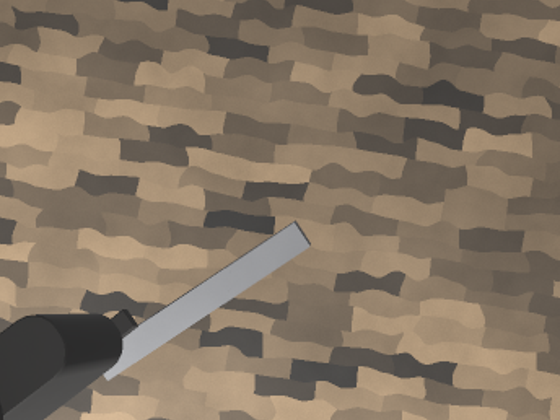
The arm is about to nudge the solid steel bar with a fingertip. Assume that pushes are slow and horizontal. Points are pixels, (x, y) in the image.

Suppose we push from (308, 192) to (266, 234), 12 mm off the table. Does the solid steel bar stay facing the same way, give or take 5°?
Yes.
